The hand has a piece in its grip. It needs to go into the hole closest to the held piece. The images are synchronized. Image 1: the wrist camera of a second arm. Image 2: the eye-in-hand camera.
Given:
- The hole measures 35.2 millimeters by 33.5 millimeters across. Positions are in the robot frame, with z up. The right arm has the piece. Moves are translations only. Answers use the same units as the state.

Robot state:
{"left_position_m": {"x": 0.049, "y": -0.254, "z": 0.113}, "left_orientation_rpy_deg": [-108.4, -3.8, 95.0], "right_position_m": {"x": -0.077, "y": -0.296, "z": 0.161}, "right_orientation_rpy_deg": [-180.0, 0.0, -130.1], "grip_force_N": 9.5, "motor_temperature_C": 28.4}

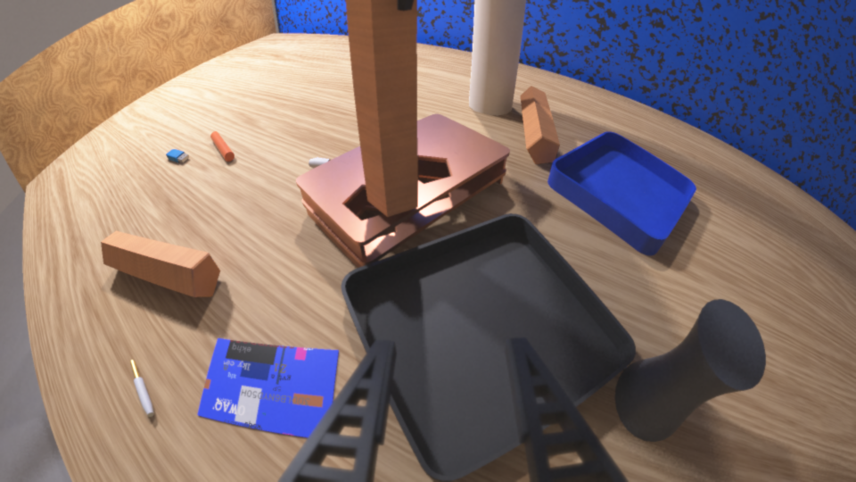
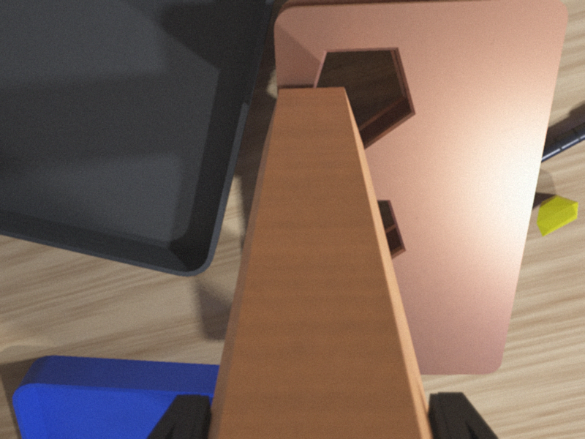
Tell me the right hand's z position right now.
0.161
